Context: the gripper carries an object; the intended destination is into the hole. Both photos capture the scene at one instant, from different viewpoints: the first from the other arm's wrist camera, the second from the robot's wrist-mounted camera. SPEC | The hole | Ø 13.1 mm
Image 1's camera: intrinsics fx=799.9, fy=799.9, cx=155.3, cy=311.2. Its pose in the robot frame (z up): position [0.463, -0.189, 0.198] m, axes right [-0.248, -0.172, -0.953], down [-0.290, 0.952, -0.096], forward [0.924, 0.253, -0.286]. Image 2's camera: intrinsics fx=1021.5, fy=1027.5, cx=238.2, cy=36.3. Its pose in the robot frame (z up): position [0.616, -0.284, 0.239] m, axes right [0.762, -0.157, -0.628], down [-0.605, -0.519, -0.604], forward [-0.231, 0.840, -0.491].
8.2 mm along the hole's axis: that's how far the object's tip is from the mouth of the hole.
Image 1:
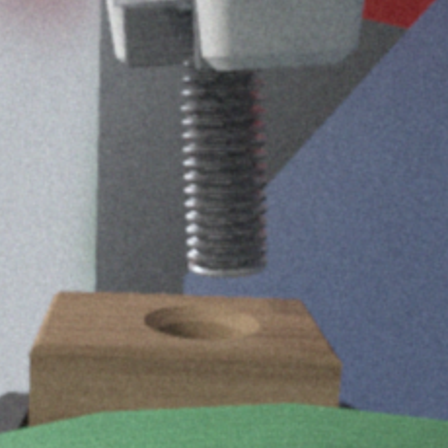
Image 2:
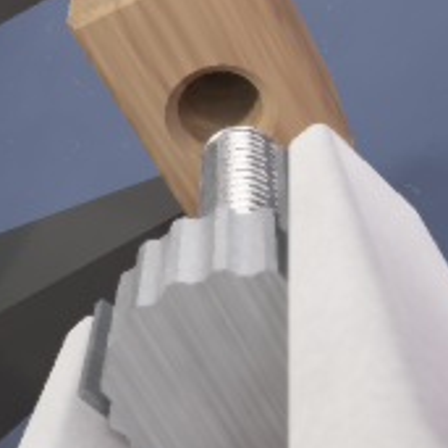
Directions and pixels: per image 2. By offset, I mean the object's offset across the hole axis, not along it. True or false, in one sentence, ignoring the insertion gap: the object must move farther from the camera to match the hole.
False, it must not move farther from the camera.

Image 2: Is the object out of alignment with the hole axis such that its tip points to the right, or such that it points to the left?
Right

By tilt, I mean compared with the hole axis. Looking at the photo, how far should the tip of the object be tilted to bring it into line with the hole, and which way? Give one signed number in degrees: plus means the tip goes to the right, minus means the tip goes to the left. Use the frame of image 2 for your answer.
-3°

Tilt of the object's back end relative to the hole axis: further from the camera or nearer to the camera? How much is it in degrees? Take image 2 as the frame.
Nearer, 4 deg

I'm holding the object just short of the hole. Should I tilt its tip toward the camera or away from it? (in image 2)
Toward the camera.
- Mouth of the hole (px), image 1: (201, 321)
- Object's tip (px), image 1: (228, 267)
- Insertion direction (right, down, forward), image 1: [-0.04, 0.96, 0.29]
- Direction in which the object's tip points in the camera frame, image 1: [0.05, 0.95, 0.32]
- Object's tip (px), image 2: (241, 160)
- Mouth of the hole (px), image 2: (221, 115)
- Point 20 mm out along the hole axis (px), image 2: (228, 190)
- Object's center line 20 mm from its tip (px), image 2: (241, 235)
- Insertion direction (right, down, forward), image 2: [-0.07, -0.43, 0.90]
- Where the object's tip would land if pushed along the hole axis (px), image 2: (237, 131)
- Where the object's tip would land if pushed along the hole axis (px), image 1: (224, 320)

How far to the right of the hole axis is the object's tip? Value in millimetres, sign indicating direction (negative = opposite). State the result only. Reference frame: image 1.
3.5

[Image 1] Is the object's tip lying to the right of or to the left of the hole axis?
Right
